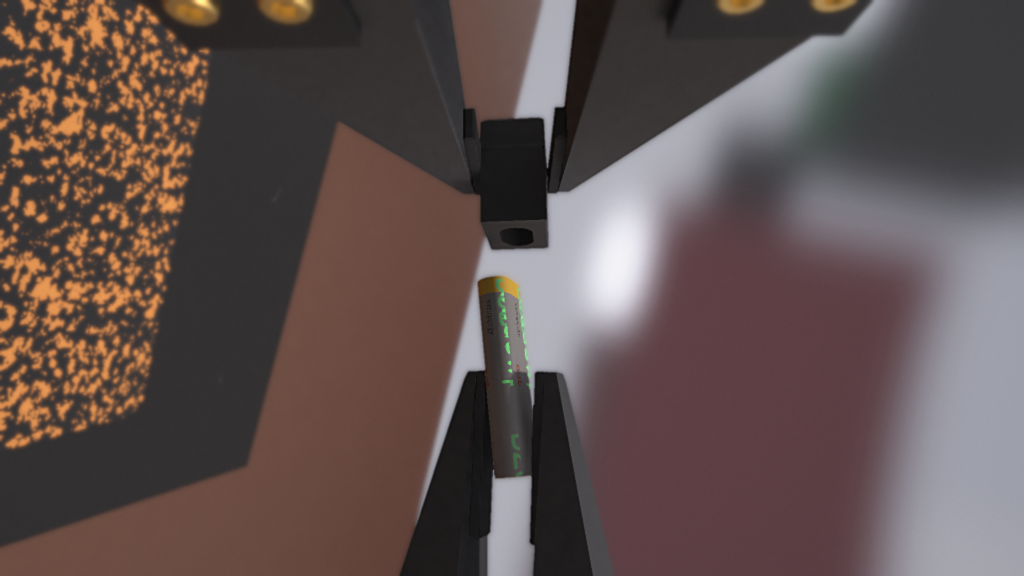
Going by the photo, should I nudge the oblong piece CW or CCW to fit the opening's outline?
Nudge it 17° CW.
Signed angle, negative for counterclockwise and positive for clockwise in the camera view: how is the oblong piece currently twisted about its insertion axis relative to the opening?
-17°
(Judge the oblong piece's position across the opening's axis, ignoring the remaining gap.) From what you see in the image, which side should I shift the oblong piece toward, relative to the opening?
The right
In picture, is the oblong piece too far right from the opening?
No
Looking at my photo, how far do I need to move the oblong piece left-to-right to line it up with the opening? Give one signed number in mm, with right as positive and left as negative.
+4.1 mm
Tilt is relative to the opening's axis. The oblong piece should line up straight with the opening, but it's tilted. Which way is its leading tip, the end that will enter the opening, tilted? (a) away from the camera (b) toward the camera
a
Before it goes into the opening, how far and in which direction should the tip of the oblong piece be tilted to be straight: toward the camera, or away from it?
4° toward the camera
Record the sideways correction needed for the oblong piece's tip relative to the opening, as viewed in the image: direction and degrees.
Right, 5°
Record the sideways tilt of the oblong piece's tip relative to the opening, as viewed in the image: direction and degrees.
Left, 5°
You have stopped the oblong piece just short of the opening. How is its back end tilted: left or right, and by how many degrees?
Right, 5°
